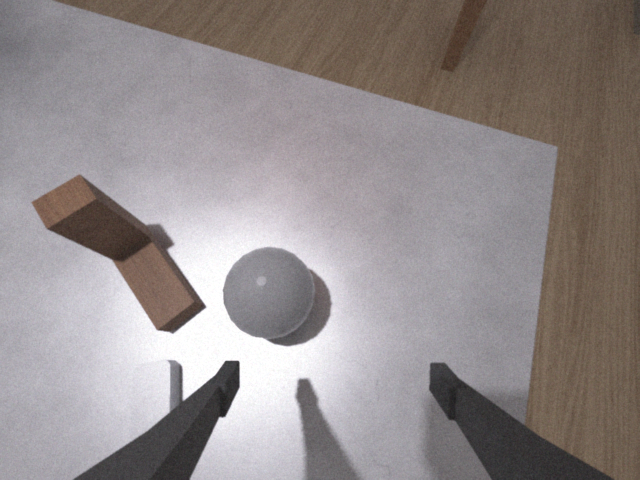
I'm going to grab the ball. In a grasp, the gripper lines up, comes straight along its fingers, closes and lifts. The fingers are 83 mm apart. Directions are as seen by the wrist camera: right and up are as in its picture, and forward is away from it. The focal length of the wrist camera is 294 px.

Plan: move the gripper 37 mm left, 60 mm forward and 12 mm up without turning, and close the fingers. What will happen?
It's held firmly, and lifts cleanly.

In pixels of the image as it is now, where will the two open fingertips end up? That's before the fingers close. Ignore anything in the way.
(208, 313) and (337, 314)

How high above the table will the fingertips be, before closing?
29 mm

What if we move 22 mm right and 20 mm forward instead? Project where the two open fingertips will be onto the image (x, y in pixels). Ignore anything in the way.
(293, 356) and (457, 358)

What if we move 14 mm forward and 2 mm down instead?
(248, 365) and (418, 367)

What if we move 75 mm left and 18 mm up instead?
(69, 334) and (257, 336)

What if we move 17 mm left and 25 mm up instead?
(201, 316) and (390, 318)

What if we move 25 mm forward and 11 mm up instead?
(253, 331) and (411, 333)

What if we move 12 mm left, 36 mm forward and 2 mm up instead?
(236, 341) and (383, 342)

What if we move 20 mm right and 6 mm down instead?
(285, 386) and (473, 389)
